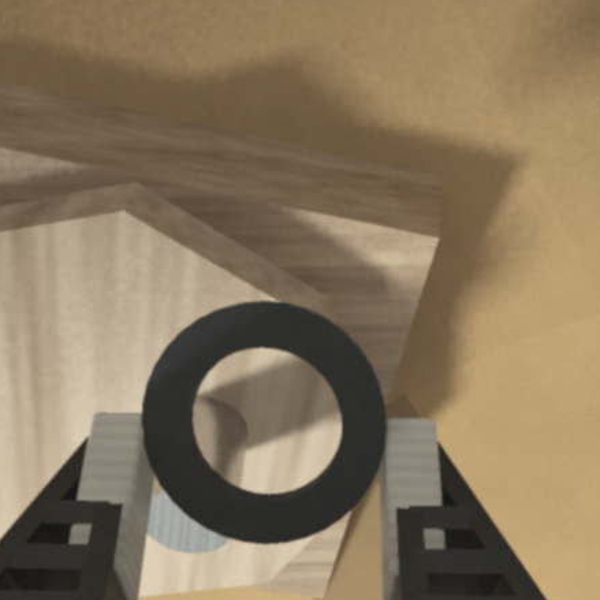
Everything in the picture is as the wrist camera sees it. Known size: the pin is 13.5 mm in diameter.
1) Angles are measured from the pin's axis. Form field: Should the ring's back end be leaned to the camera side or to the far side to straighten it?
The back end should be leaned 30.3° to the far side.
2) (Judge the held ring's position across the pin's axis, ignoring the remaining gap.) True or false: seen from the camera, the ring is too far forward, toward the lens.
True
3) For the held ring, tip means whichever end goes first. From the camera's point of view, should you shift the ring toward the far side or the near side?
The far side
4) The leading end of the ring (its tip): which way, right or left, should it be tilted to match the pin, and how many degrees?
Left, 7.0°
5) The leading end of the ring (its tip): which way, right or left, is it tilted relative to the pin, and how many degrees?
Right, 7.0°
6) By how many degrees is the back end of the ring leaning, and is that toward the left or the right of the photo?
7.0°, toward the left.
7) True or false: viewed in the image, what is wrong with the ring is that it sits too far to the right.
True
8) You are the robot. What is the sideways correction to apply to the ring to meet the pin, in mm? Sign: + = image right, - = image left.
-8 mm
